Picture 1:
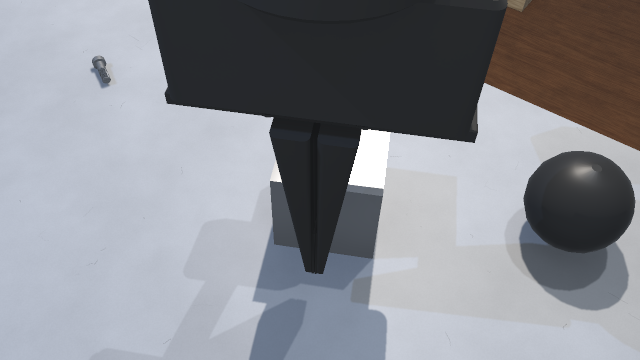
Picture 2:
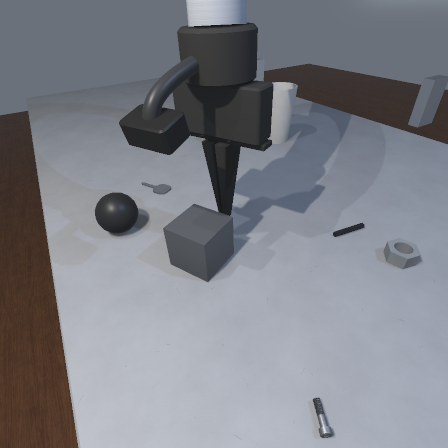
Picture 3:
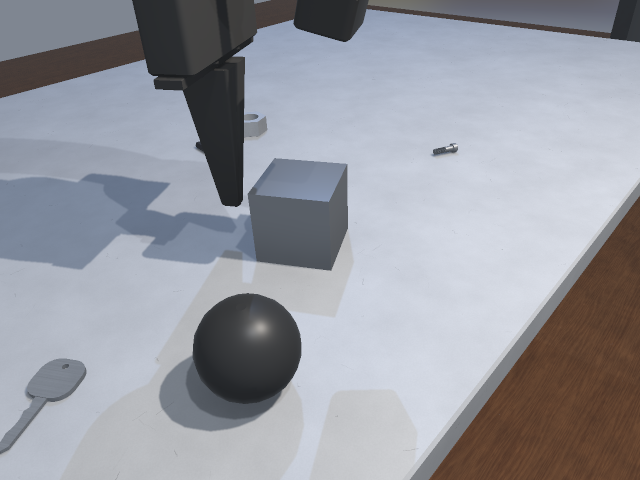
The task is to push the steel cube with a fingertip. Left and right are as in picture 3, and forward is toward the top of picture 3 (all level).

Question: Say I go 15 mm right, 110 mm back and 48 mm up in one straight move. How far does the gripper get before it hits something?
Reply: All the way
